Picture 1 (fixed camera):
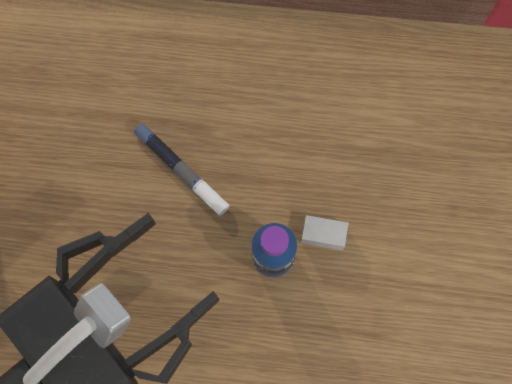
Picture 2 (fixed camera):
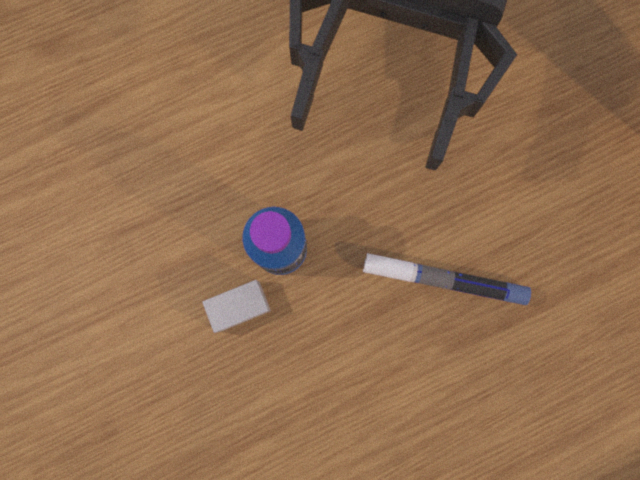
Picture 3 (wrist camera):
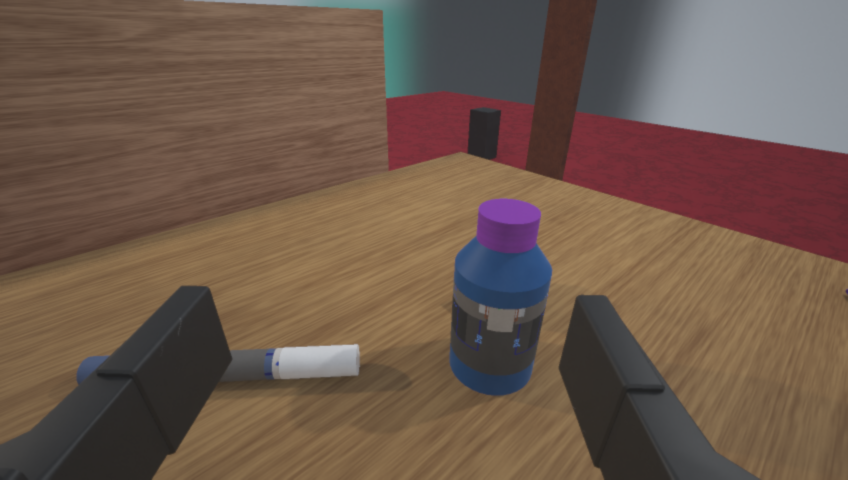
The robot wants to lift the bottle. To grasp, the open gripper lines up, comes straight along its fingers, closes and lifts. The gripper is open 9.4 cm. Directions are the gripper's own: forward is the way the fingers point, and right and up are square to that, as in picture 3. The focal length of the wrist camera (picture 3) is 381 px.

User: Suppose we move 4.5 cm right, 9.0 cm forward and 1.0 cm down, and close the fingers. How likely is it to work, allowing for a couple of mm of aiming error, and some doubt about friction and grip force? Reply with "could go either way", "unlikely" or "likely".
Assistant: likely

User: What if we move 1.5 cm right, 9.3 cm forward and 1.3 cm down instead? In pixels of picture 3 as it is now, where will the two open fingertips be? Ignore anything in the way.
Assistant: (348, 220) and (535, 224)

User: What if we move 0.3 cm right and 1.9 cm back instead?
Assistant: (194, 380) and (602, 391)

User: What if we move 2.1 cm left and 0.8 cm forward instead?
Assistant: (166, 304) and (485, 312)

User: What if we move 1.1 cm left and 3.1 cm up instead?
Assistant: (145, 222) and (544, 230)

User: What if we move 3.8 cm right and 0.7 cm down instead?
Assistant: (362, 348) and (698, 357)

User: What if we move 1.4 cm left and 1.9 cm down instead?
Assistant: (192, 372) and (506, 381)
